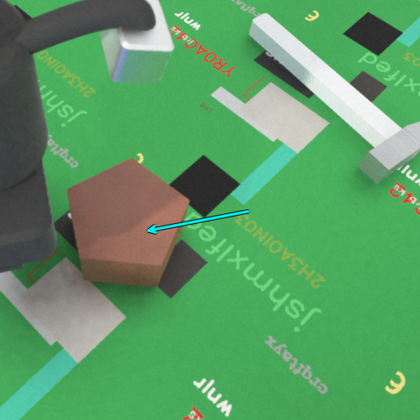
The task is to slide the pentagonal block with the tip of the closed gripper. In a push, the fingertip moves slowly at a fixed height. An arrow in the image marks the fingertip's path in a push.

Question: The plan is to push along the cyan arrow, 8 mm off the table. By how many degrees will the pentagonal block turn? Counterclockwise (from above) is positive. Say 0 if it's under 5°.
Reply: 0
